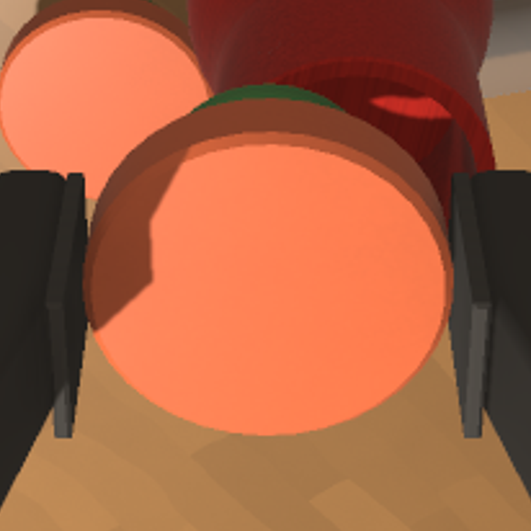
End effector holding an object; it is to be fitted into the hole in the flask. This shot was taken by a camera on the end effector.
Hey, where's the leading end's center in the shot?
[267, 180]

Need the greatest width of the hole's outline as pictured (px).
246 px

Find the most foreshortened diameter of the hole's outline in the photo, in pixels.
207 px

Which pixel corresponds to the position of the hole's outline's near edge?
[350, 76]

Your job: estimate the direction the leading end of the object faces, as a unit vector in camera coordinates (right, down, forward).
[0.00, -0.52, 0.86]

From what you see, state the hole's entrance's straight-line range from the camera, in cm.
23.0 cm

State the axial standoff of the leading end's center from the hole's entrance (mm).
0.2 mm

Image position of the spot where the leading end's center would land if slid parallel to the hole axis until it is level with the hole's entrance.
[267, 179]

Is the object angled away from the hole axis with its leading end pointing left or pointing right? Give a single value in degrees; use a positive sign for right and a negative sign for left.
0

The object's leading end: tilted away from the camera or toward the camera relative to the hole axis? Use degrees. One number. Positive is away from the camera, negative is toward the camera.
0

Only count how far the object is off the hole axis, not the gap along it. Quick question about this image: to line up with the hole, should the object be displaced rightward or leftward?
It should be displaced rightward.

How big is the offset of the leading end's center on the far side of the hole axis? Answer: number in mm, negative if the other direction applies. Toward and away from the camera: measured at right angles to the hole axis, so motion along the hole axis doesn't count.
-1.2
